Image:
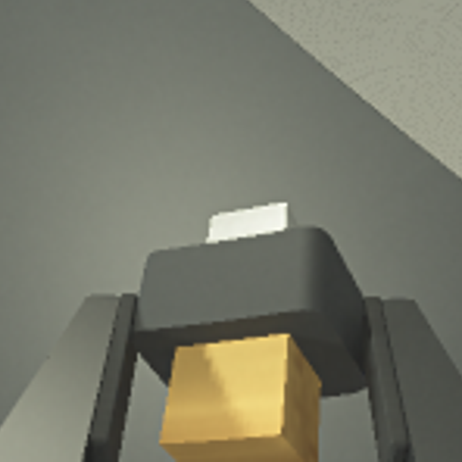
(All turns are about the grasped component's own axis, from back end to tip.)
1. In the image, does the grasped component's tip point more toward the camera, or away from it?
Away
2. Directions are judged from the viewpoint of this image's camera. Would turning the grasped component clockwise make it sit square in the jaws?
Yes
